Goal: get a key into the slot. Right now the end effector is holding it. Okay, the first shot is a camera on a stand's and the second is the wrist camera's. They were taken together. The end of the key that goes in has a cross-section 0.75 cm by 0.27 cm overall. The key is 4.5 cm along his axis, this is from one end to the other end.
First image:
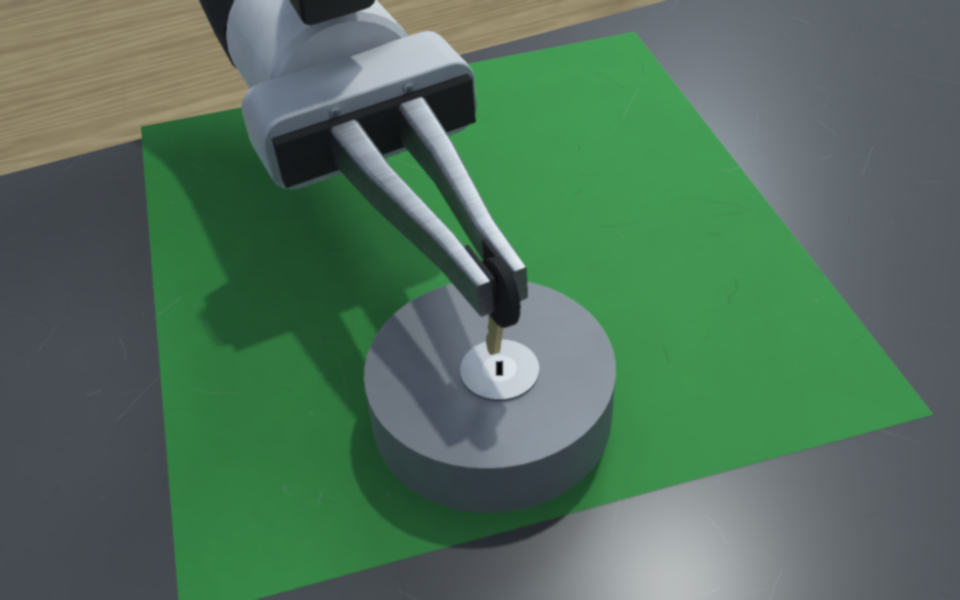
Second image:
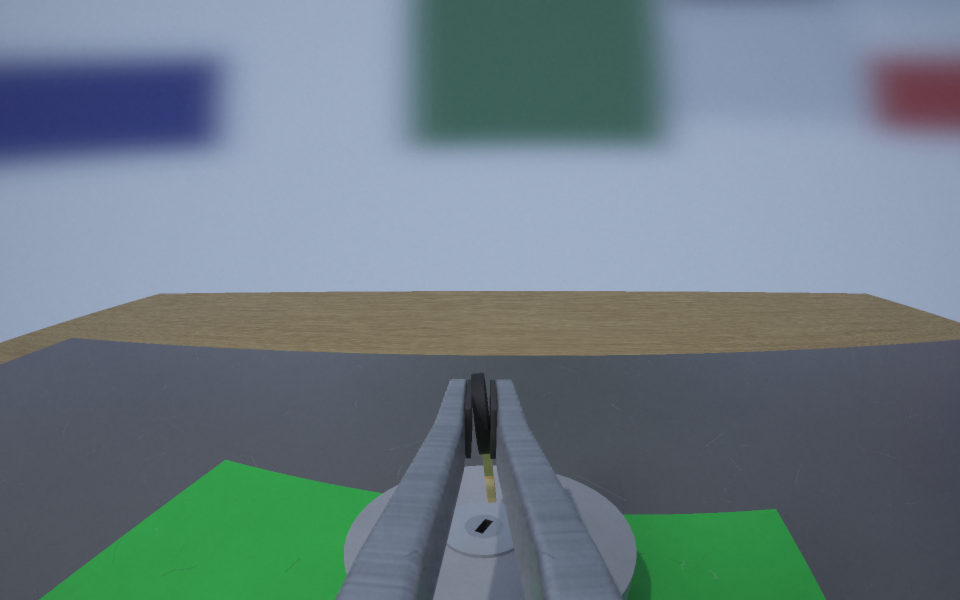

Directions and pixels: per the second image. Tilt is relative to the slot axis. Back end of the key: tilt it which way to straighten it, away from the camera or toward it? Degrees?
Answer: Toward the camera, 3°

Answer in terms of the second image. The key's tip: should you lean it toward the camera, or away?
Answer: away

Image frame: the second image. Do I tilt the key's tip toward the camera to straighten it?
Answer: No.

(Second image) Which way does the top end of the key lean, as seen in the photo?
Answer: Left

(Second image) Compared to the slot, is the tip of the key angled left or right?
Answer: Right.

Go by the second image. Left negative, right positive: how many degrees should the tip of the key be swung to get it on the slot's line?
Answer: -6°

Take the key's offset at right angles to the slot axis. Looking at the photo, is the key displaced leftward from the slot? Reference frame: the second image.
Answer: No

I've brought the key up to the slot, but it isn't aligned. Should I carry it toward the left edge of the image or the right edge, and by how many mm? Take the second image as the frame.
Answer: The left edge, 2.9 mm

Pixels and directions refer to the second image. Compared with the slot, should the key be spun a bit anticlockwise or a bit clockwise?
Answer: clockwise

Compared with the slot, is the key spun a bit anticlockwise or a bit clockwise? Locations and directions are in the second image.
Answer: anticlockwise
